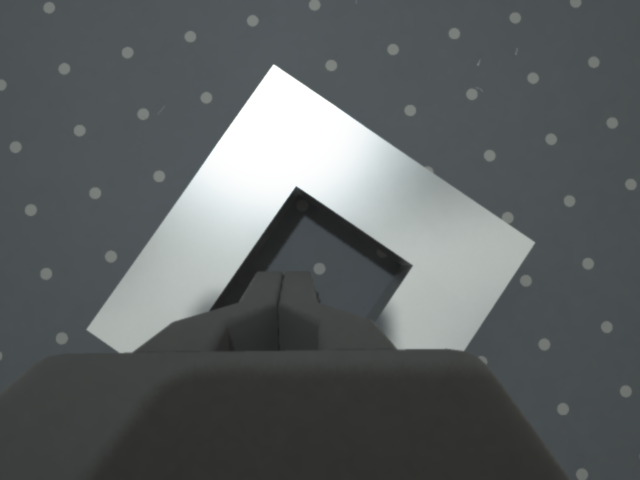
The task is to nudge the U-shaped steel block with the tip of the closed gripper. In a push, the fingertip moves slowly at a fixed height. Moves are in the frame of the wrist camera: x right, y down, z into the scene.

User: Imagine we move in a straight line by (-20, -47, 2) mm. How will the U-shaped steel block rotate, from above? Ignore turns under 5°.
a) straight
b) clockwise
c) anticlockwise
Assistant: b
